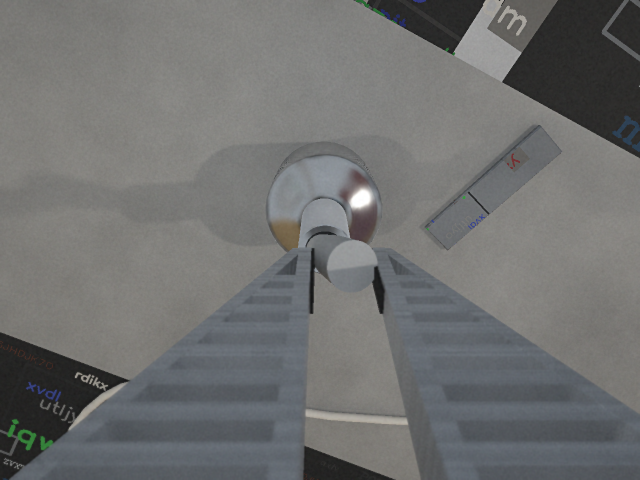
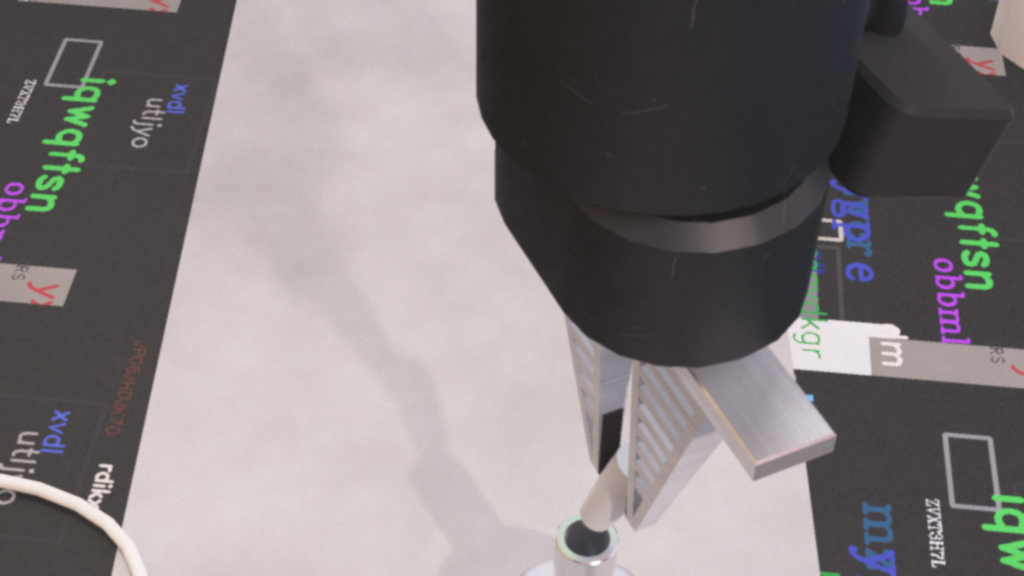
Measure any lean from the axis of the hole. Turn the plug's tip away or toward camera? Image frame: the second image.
toward
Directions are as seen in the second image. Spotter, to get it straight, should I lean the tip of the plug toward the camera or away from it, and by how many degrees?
Toward the camera, 6°
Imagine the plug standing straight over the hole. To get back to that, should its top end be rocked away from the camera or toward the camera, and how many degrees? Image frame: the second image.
Away from the camera, 6 degrees.
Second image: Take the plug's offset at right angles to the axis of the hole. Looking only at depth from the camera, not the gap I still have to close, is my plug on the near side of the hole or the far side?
It's on the far side.
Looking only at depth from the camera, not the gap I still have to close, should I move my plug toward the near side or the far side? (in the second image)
Toward the near side.
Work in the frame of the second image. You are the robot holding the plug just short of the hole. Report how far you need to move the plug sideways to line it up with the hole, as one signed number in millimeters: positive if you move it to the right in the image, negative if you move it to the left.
-2 mm
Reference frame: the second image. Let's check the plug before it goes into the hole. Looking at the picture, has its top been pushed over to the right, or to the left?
Right
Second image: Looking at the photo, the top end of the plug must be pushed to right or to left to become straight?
left
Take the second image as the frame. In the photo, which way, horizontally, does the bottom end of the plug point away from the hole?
Left
